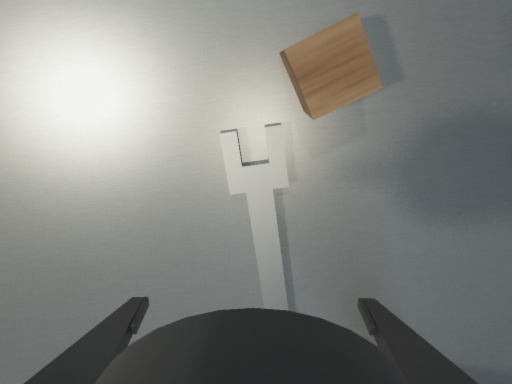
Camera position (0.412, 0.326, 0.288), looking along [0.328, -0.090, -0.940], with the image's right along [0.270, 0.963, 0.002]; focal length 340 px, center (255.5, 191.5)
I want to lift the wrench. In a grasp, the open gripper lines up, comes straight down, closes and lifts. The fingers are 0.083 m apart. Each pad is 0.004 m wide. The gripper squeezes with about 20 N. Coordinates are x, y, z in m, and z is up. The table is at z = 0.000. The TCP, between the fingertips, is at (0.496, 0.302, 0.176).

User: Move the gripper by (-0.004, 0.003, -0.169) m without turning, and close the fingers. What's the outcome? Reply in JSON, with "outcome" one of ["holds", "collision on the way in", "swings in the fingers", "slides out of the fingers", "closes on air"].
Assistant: {"outcome": "swings in the fingers"}

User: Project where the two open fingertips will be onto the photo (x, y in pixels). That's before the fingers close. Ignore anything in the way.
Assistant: (208, 170) and (304, 171)

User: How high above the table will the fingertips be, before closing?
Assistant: 0.007 m

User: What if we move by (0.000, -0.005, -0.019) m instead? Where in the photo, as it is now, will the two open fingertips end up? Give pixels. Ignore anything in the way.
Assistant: (151, 276) and (335, 277)

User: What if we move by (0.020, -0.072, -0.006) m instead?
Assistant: (22, 363) and (205, 363)

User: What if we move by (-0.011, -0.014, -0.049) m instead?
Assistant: (143, 231) and (300, 232)

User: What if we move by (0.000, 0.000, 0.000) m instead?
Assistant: (149, 300) and (357, 301)

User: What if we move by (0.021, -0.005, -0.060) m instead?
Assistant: (184, 265) and (325, 266)

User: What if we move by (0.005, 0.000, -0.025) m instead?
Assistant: (168, 274) and (344, 275)

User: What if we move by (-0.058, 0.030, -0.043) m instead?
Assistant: (190, 123) and (373, 124)
